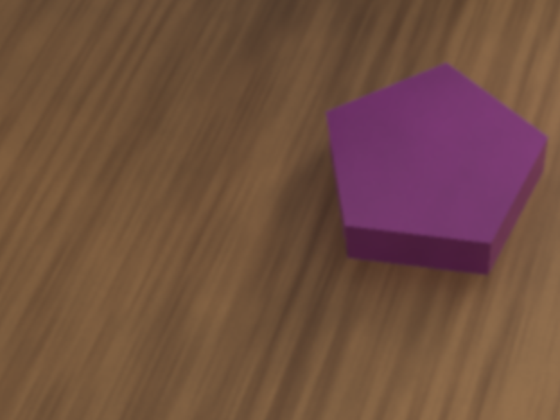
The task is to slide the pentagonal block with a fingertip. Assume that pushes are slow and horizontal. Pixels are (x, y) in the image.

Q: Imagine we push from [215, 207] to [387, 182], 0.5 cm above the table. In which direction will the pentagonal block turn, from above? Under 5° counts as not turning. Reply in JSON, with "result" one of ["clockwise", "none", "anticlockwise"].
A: {"result": "none"}
